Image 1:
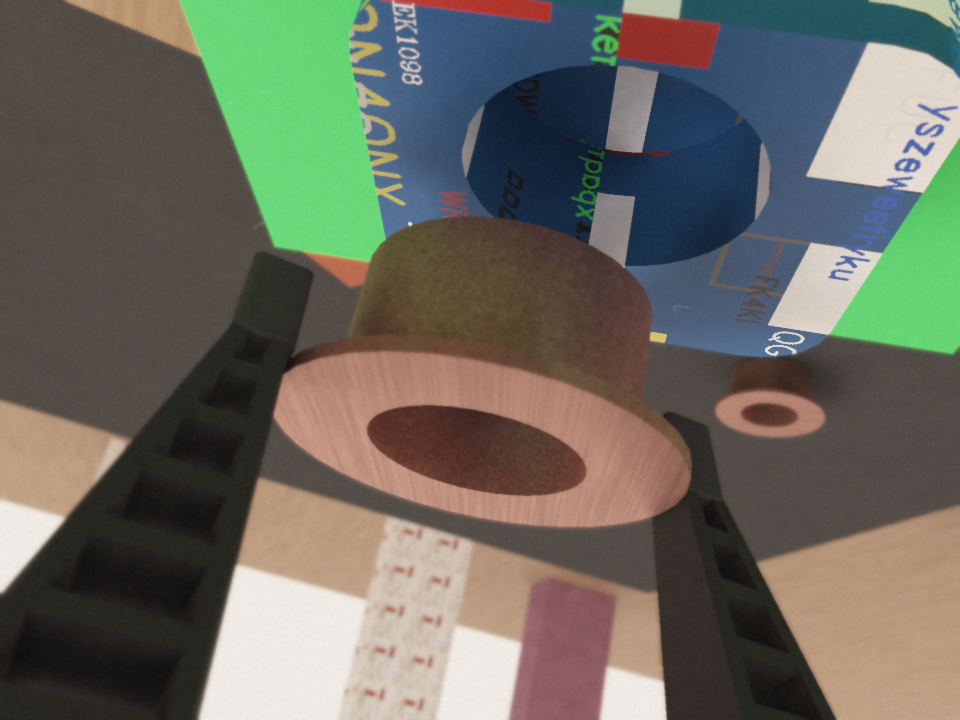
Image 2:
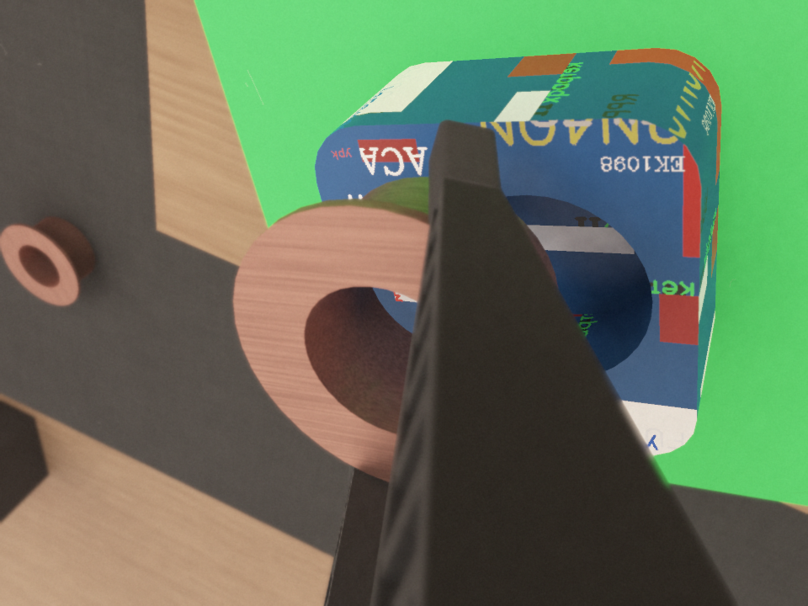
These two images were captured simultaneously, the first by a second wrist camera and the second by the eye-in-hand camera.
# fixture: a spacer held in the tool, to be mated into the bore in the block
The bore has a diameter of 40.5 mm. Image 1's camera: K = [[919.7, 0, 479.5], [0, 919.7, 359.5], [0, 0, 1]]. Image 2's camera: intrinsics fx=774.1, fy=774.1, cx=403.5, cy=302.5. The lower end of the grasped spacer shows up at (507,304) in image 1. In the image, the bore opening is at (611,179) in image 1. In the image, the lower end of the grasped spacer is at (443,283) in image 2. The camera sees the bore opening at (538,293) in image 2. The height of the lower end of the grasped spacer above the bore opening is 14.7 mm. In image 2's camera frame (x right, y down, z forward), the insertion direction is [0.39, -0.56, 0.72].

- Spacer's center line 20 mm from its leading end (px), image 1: (479,436)
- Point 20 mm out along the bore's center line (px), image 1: (589,308)
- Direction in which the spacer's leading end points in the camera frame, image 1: [0.20, -0.88, 0.44]
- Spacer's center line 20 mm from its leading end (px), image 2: (395,356)
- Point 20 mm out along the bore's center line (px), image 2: (505,361)
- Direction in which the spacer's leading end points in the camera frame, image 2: [0.39, -0.56, 0.72]
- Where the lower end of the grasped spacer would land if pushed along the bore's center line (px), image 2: (472,238)
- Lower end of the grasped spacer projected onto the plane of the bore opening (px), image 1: (526,217)
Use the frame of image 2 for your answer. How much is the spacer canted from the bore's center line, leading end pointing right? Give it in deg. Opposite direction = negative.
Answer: 0
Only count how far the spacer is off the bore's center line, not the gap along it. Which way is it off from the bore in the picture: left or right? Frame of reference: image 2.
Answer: Left
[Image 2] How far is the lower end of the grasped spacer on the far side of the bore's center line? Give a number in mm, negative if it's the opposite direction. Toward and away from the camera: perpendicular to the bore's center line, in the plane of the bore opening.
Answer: -3.7
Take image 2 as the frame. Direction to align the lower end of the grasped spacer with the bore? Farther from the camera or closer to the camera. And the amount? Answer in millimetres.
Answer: Farther, 3.7 mm
